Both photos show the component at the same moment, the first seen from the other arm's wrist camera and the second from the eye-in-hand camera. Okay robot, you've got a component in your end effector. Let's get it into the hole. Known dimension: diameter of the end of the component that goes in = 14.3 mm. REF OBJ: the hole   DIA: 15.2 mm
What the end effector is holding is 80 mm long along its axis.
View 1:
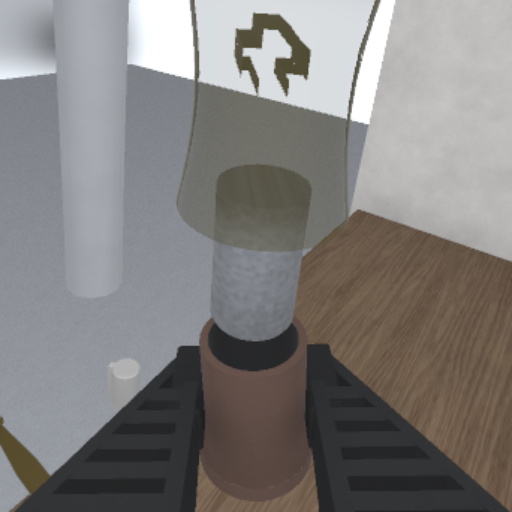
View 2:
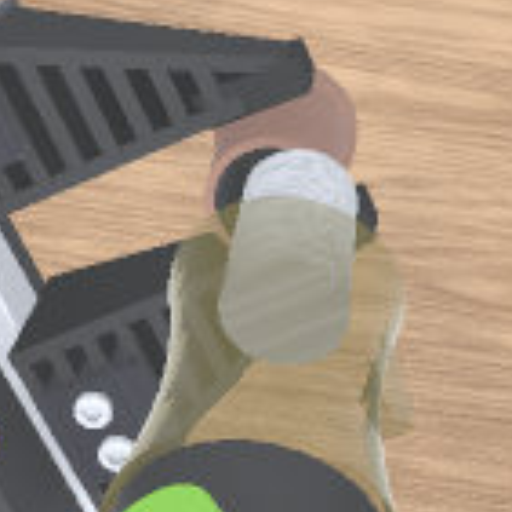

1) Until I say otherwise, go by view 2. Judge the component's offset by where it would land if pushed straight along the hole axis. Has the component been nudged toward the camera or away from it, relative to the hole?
Toward it

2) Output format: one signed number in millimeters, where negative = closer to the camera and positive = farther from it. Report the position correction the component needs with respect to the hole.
2.3

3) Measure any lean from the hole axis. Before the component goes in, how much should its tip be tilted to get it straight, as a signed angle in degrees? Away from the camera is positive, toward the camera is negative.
+6°

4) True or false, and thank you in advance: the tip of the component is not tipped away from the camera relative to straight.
True

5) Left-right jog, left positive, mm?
3.4 mm
